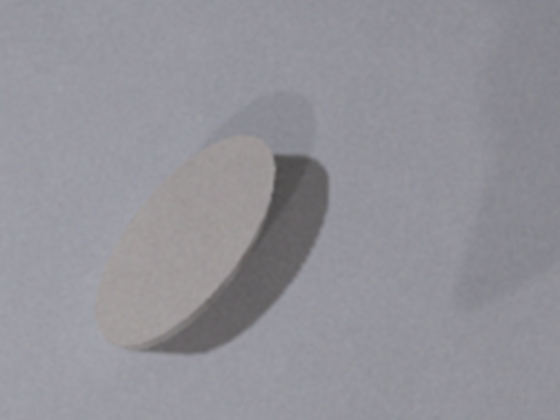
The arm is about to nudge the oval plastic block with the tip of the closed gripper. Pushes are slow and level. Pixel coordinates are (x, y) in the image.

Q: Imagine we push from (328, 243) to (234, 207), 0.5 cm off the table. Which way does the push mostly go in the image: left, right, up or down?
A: left

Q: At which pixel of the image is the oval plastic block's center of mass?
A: (188, 243)

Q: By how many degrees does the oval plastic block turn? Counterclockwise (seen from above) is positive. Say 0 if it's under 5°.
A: 24
